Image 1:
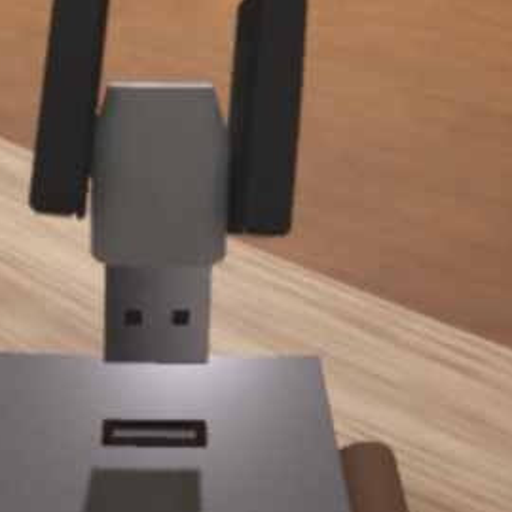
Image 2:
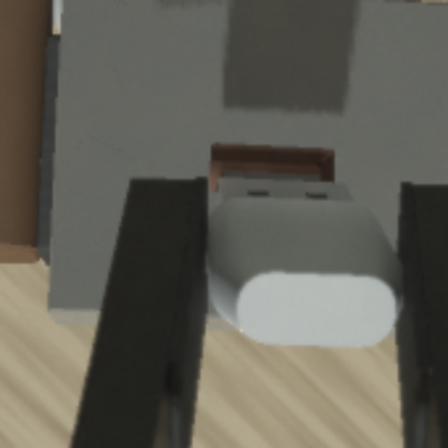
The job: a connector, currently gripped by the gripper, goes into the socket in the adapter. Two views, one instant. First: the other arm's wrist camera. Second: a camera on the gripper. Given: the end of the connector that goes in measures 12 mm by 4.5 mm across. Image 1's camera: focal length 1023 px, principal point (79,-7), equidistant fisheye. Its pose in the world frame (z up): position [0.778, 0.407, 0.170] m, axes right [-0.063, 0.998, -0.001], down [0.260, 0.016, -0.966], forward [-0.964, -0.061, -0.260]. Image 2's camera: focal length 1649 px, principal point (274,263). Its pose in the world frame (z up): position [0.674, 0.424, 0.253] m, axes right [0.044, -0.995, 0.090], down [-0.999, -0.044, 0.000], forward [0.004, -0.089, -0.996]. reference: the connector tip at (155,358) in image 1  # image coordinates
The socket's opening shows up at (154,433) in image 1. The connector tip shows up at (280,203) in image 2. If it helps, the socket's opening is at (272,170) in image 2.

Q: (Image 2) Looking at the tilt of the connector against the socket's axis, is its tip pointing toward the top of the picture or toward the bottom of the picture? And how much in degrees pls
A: Up, 21°
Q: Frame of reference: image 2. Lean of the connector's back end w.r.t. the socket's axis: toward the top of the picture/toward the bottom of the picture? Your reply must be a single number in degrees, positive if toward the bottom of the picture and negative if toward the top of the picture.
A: 21
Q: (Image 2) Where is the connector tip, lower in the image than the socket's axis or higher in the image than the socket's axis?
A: Lower
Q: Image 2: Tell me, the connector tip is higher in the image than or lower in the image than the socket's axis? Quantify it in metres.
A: Lower, 0.0042 m
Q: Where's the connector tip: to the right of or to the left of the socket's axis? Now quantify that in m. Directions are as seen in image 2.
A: Left, 0.0001 m
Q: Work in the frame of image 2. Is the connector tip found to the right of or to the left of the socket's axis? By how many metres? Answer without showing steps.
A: Left, 0.0001 m
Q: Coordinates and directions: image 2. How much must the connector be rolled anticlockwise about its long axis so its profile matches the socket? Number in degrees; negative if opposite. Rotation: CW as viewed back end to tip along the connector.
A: 0
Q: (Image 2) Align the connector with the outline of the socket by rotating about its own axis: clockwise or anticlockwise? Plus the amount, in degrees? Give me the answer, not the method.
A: 0°
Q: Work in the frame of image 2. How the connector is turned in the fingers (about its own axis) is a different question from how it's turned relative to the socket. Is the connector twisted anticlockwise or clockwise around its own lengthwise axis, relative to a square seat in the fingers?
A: Clockwise
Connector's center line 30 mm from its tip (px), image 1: (160,102)
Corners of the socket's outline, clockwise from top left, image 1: (102,418), (206,419), (208,447), (100,446)
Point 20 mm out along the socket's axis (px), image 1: (159,299)
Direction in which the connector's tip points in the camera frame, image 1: [-0.01, 1.00, -0.03]
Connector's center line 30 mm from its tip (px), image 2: (314,302)
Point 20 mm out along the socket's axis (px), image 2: (295,139)
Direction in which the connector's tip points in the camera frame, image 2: [-0.08, -0.29, 0.95]
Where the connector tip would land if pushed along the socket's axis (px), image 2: (272,212)
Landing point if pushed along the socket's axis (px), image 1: (153,409)
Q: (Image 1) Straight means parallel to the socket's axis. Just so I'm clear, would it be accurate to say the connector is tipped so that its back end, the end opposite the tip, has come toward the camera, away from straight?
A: No
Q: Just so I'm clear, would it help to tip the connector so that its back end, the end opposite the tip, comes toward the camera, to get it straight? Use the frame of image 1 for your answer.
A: Yes
